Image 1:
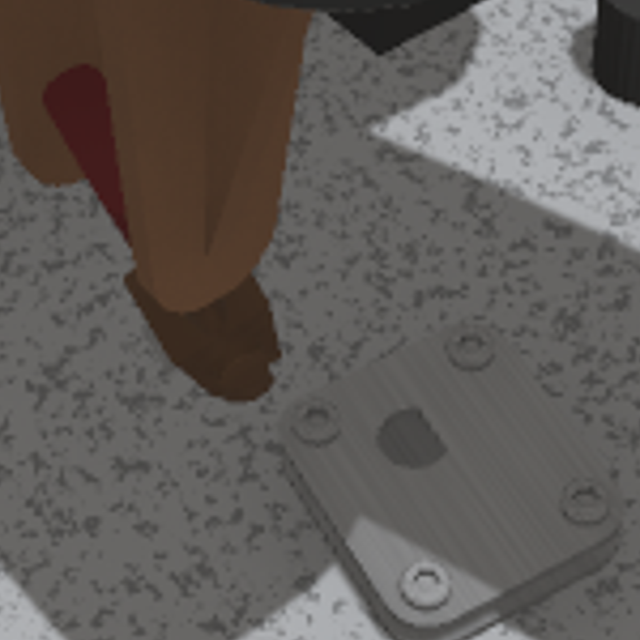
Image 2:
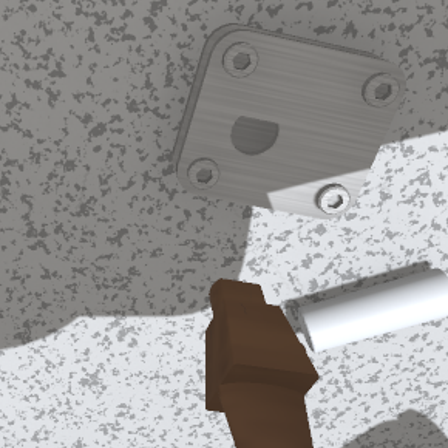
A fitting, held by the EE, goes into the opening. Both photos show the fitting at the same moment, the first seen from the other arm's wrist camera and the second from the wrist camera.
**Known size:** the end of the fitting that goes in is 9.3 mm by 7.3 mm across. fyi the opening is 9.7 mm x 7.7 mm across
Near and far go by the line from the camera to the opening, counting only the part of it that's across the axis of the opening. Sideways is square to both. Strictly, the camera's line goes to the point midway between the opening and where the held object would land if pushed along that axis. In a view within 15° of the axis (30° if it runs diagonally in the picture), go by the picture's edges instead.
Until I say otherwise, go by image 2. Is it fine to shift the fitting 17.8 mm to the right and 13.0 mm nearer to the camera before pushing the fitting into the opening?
Not yet. Tilt the fitting's rear end 8 deg to the right and 12 deg nearer to the camera, pivoting on its tip. Then make that move, and push it straight in.
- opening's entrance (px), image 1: (414, 436)
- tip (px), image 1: (244, 369)
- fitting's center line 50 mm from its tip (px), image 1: (112, 155)
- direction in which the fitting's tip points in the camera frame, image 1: [0.18, 0.52, 0.84]
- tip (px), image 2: (234, 290)
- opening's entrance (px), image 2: (255, 133)
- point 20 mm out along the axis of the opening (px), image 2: (285, 171)
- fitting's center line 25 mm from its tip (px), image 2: (266, 417)
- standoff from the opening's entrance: 26.7 mm
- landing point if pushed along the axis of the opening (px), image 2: (206, 221)
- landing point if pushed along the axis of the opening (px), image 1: (258, 484)

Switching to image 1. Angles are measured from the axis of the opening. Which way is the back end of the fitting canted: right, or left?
It's canted left.
